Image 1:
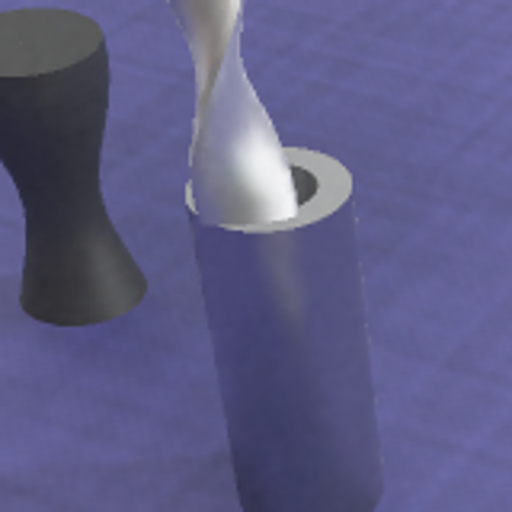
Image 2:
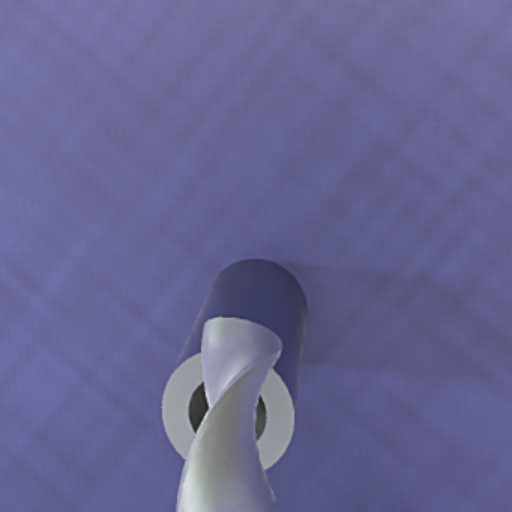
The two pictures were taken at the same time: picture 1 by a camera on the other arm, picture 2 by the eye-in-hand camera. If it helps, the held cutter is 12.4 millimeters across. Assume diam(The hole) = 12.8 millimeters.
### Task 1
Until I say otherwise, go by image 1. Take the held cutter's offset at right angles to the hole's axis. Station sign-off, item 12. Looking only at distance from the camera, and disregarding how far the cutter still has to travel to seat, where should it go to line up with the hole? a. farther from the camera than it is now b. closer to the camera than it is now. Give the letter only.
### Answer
a
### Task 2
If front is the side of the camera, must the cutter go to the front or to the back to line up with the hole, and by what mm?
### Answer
To the back, 15.0 mm.
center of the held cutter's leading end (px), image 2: [242, 334]
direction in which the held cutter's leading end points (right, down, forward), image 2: [0.11, -0.35, 0.93]
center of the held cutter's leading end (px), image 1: [249, 218]
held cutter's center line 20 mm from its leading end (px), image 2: [234, 429]
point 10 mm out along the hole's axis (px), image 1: [258, 115]
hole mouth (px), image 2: [227, 413]
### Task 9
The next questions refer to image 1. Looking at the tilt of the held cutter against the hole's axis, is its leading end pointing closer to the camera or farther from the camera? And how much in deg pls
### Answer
16 deg closer
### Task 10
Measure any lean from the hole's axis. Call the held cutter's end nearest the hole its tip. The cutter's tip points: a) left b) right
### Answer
b
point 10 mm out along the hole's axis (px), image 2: [218, 444]
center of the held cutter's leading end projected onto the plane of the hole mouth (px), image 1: [253, 251]
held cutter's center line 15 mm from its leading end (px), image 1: [223, 91]
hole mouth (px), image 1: [268, 188]
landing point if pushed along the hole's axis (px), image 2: [246, 324]
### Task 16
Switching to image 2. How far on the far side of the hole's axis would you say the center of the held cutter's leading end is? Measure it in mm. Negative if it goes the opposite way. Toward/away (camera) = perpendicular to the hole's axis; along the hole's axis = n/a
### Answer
-15.2
